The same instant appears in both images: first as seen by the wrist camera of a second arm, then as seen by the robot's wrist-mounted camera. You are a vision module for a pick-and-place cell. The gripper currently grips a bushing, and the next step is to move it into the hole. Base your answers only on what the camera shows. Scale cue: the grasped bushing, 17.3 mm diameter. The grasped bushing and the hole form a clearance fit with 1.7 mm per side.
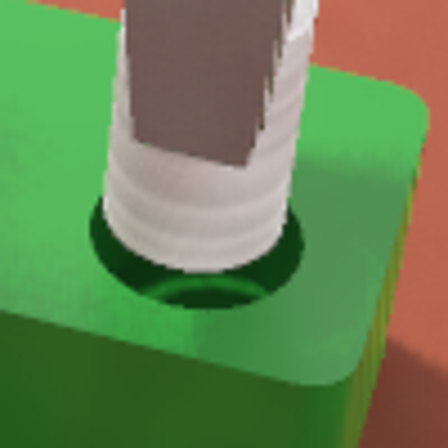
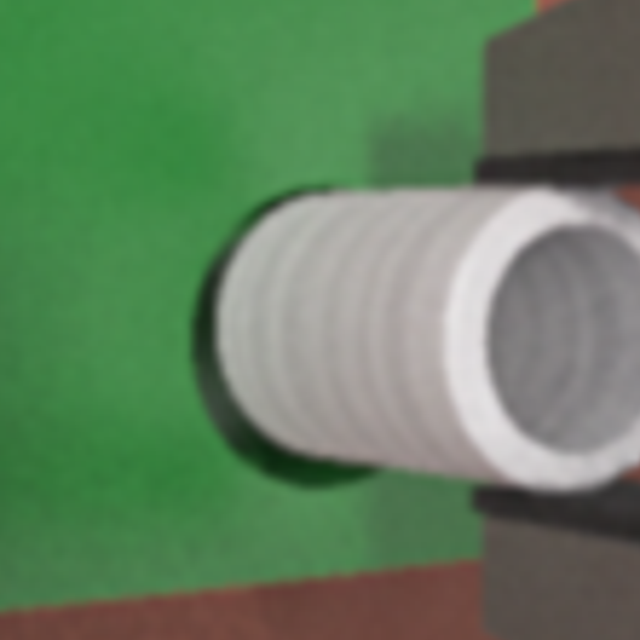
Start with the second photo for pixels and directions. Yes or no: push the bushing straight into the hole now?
Yes. It's lined up and straight, so guide it straight in.
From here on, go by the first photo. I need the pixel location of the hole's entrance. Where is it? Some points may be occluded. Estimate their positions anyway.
(196, 234)
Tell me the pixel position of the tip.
(193, 208)
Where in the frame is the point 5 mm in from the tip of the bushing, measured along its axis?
(198, 169)
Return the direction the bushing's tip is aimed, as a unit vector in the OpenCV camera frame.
[-0.03, 0.76, 0.65]
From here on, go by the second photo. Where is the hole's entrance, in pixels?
(325, 338)
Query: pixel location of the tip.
(333, 324)
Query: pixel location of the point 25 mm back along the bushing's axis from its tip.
(562, 337)
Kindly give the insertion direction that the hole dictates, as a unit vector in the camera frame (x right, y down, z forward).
[-0.52, -0.05, 0.85]
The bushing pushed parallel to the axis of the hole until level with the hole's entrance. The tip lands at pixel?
(316, 323)
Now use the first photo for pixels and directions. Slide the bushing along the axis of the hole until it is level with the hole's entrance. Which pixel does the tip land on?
(191, 225)
